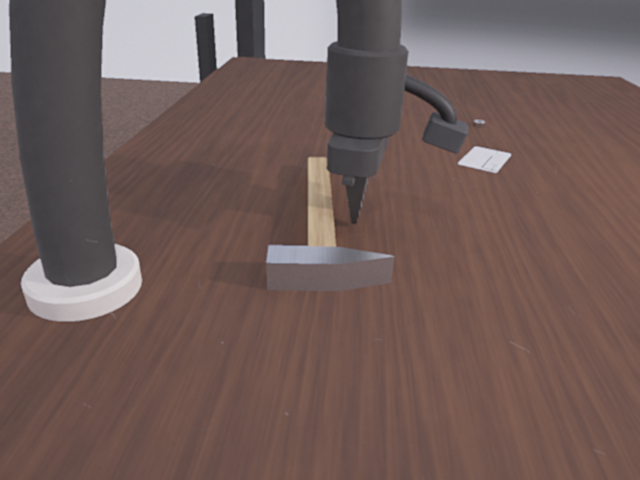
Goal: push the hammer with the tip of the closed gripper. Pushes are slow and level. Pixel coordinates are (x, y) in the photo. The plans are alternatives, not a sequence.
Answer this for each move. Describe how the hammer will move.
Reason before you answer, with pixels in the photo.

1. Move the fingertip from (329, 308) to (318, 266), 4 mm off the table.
Center of mass: (318, 258)
Looking along the push, its line passes 1 mm right of the center of mass.
That leaves almost no lever to turn it.
Answer: It slides along with almost no turn.

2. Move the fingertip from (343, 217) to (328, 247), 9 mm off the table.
Center of mass: (318, 258)
Looking along the push, its line passes 2 mm left of the center of mass.
The fingertip meets that side 74° from head-on, so it slides along it, and the force ends up right of the center of mass.
That turns it counterclockwise.
Answer: It slides, and turns counterclockwise by about 10° (seen from above).

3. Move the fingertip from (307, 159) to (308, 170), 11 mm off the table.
Center of mass: (318, 258)
Looking along the push, its line passes 1 mm right of the center of mass.
That leaves almost no lever to turn it.
Answer: It slides along with almost no turn.

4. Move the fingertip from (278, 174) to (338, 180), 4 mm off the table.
Center of mass: (318, 258)
Looking along the push, its line passes 202 mm left of the center of mass.
Pushing on the left turns it clockwise.
Answer: It slides, and turns clockwise by about 10° (seen from above).

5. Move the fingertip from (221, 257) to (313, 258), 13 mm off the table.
Center of mass: (318, 258)
Looking along the push, its line passes 2 mm left of the center of mass.
That leaves almost no lever to turn it.
Answer: It slides along with almost no turn.
